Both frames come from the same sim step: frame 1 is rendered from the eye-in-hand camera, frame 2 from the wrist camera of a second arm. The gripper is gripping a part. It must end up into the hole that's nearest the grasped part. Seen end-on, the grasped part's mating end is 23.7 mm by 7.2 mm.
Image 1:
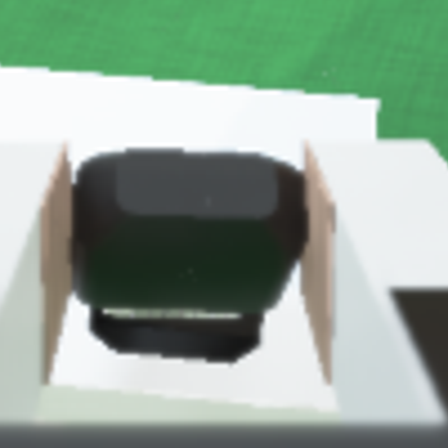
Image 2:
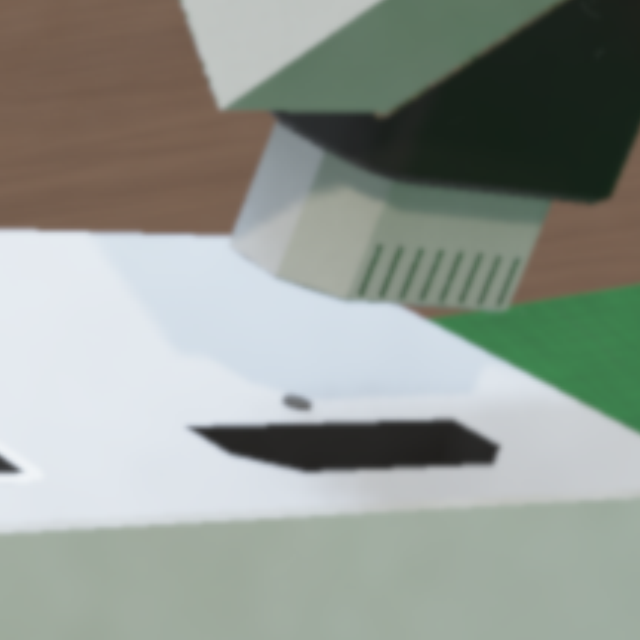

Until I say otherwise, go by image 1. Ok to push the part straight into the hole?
No. Tilt the part's back end 4.3° left and 5.6° away from the camera, pivoting on its leading end. Turn it 5.8° clockwise, as seen from its back end. Shift the part 1.1 mm towards the camera. Then slide it straight in.
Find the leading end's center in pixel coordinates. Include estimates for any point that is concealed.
(171, 290)
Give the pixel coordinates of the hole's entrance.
(174, 331)
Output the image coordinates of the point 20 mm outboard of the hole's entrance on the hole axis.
(175, 266)
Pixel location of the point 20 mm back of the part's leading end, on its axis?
(185, 232)
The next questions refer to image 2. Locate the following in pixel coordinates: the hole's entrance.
(362, 445)
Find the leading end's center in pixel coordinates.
(387, 283)
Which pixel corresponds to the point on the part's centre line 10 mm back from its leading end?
(445, 139)
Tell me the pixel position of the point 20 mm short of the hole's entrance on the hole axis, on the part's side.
(440, 149)
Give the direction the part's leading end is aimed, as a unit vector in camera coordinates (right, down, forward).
[-0.34, 0.91, 0.25]
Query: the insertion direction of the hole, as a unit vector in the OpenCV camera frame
[-0.23, 0.94, 0.24]
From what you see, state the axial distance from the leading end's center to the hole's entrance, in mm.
10.7
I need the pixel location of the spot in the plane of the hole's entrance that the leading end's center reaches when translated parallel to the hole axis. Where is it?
(346, 439)
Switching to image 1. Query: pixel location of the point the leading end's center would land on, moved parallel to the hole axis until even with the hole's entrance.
(171, 323)
